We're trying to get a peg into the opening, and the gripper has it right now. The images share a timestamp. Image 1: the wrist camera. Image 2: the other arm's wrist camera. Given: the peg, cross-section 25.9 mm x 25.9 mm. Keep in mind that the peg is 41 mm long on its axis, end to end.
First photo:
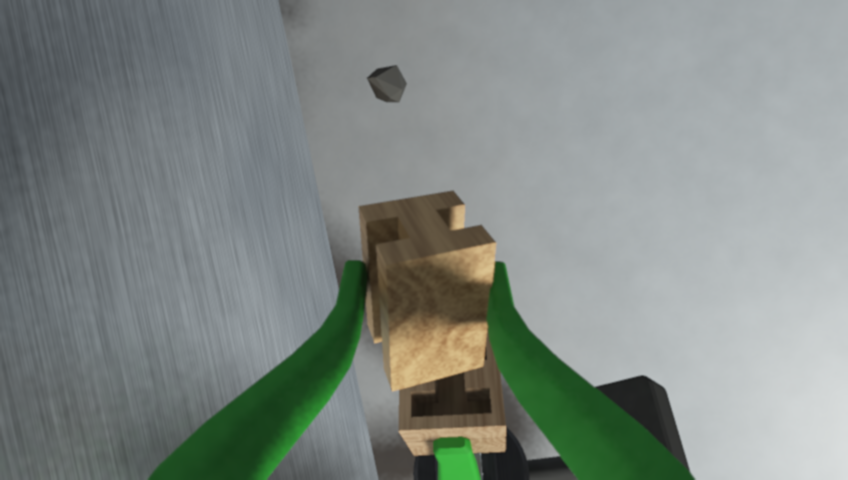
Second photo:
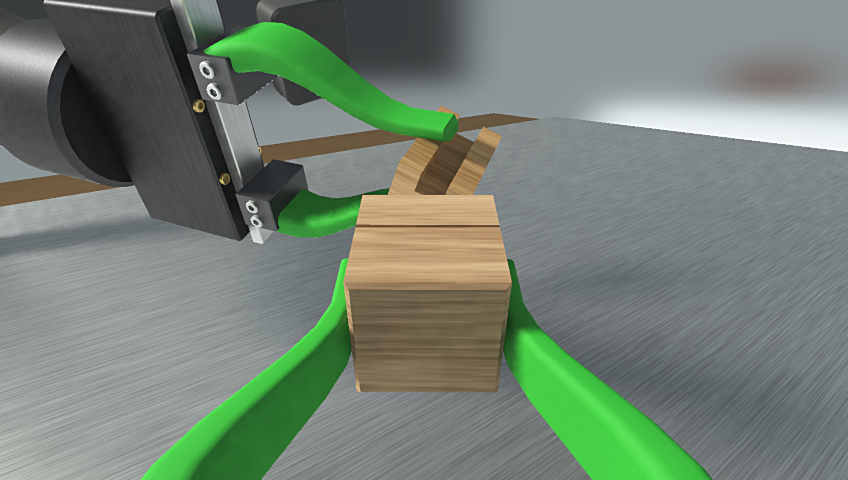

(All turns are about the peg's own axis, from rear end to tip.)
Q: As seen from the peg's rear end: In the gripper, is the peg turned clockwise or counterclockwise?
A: counterclockwise

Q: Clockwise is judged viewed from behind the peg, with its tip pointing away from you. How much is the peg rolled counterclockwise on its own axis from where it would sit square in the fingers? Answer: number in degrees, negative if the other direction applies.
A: 19.7

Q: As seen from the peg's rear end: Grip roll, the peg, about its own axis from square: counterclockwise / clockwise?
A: counterclockwise
